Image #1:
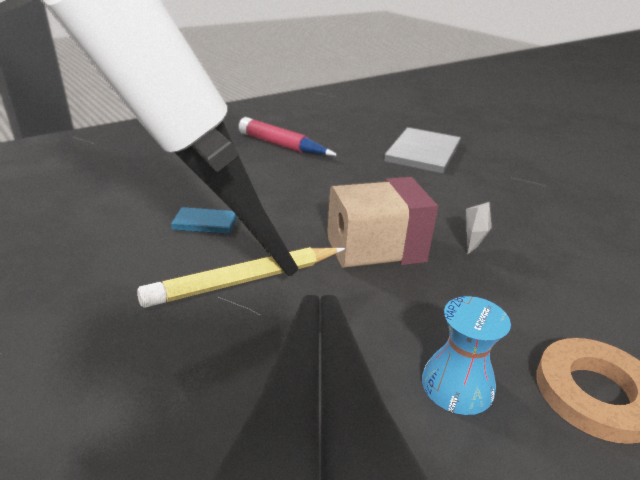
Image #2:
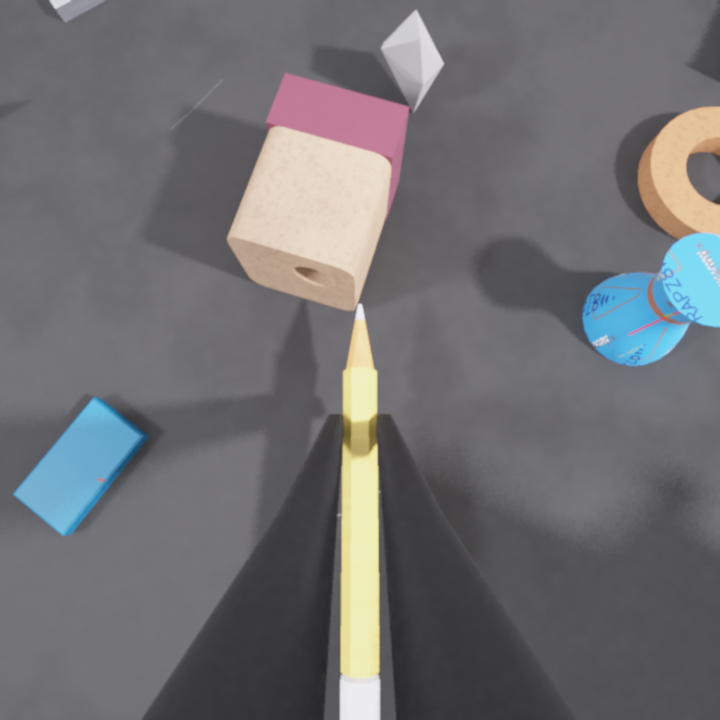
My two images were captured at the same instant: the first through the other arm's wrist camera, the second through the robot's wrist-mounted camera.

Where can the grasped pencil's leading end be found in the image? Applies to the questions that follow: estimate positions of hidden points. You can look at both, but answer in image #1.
(343, 248)

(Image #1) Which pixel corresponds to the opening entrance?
(340, 223)

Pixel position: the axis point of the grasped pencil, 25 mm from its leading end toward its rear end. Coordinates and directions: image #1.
(303, 258)

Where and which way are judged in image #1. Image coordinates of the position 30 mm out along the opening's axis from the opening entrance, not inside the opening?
(287, 229)

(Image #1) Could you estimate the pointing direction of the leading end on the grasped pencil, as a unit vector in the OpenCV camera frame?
[0.84, -0.19, 0.50]

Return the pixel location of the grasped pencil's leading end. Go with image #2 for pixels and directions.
(359, 304)

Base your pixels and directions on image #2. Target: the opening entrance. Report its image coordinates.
(314, 277)

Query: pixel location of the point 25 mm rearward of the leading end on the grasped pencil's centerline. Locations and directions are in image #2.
(359, 387)

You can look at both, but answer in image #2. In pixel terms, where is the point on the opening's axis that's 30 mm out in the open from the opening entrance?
(279, 376)

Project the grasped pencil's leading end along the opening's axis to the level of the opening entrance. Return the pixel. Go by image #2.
(361, 298)

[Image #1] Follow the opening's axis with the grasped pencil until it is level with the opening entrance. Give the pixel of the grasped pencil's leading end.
(347, 248)

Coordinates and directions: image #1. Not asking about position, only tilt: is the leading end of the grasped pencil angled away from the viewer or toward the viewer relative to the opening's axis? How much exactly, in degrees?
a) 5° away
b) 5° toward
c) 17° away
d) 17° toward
c

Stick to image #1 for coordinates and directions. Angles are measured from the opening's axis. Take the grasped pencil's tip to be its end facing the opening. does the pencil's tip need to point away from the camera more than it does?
no

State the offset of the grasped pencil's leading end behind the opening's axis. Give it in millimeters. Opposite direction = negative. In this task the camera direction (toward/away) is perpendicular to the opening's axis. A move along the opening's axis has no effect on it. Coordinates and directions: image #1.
-8

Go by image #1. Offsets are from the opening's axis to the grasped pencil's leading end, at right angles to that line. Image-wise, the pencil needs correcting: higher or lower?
Higher

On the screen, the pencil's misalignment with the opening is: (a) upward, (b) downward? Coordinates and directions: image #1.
(b) downward

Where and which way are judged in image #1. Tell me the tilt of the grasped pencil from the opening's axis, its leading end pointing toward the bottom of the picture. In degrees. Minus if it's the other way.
-6

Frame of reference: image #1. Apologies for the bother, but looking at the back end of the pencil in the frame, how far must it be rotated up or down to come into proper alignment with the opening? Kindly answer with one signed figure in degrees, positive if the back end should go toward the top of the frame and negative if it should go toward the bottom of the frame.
+6°
